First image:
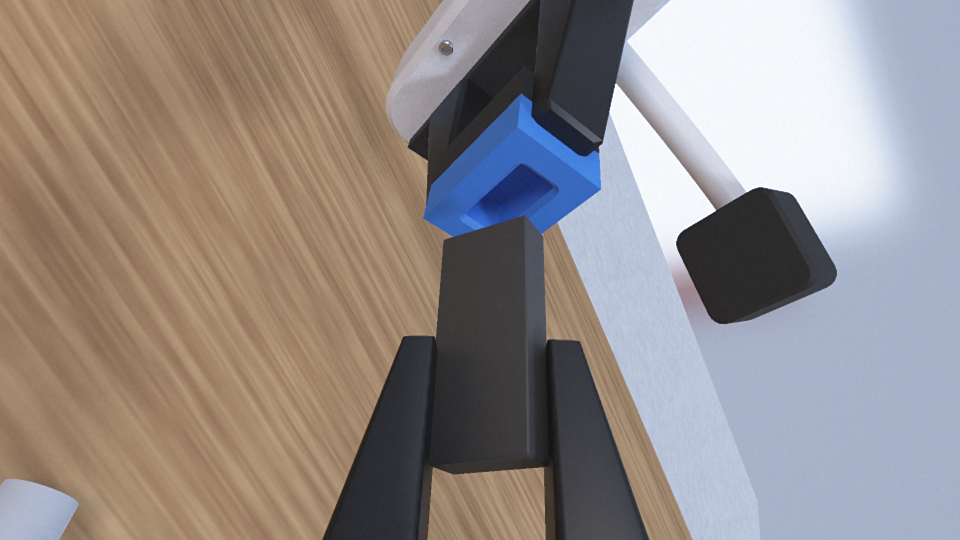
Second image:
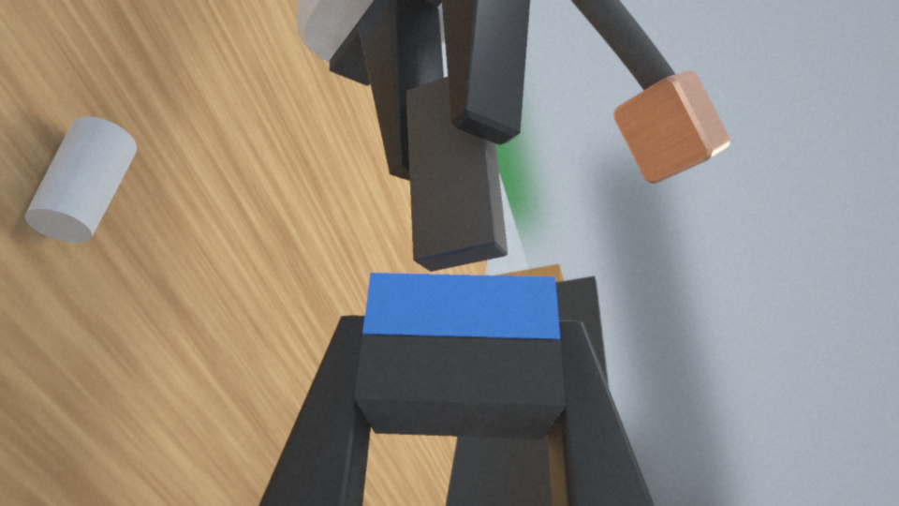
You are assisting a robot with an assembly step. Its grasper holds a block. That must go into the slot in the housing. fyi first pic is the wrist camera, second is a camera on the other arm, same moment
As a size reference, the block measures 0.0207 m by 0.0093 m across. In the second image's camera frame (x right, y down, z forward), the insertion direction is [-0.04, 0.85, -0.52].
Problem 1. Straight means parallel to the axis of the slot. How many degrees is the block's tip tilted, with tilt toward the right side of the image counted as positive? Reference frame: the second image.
5.3°
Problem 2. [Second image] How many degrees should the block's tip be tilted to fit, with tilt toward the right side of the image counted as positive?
-5.3°
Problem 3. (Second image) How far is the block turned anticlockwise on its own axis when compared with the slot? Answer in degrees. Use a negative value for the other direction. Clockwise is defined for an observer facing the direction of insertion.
-23.3
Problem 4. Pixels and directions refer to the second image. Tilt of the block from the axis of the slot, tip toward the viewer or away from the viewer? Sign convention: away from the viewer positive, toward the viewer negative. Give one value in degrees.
9.6
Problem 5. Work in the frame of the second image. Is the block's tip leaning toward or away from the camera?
It's leaning away from the camera.
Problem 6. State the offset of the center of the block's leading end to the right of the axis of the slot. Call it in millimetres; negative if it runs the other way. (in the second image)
0
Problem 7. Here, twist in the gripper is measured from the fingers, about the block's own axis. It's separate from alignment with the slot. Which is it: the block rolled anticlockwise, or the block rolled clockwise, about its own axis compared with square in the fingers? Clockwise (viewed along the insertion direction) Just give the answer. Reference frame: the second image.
anticlockwise
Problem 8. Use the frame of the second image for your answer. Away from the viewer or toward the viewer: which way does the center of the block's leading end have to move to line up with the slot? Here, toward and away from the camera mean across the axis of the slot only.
toward
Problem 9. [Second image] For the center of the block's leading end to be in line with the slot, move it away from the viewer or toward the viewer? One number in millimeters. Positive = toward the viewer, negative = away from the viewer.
3
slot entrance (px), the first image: (507, 204)
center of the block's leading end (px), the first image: (492, 236)
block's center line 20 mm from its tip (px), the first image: (490, 317)
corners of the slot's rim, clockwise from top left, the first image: (463, 217), (521, 166), (554, 190), (495, 237)
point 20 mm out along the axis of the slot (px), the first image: (500, 267)
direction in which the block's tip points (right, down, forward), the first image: [0.04, -0.85, 0.52]
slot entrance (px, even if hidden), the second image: (461, 302)
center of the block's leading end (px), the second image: (460, 259)
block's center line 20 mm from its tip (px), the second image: (454, 184)
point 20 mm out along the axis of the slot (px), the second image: (463, 225)
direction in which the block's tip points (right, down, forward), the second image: [0.06, 0.93, -0.37]
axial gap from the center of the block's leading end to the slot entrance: 12 mm
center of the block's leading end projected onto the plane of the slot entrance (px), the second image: (459, 307)
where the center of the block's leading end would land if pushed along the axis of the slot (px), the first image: (497, 199)
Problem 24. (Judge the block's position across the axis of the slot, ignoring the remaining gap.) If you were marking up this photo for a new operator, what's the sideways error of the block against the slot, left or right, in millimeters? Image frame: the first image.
Left, 2 mm
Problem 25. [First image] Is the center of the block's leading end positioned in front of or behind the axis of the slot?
in front
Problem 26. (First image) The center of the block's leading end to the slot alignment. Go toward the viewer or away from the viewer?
away
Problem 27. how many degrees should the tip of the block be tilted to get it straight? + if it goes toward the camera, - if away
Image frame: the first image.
-9.9°
